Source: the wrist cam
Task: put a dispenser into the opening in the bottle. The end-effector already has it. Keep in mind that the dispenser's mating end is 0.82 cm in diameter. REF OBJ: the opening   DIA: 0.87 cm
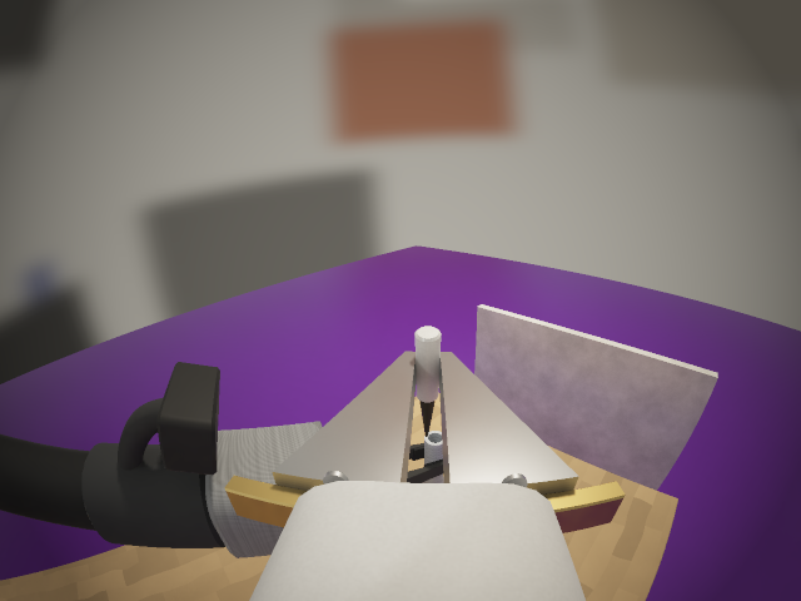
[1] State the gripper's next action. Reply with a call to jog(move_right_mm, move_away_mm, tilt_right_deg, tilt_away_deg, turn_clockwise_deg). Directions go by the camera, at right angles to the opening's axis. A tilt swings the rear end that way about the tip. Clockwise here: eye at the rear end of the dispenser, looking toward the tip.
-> jog(5.0, 8.7, 0, 10, 0)
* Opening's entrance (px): [435, 437]
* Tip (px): [426, 435]
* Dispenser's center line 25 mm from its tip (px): [427, 407]
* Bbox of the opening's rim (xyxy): [428, 432, 442, 442]
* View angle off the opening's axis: 45°
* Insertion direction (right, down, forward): [0.03, 0.94, 0.34]
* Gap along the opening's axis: 10 mm
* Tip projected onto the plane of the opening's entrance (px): [426, 447]
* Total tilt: 10°
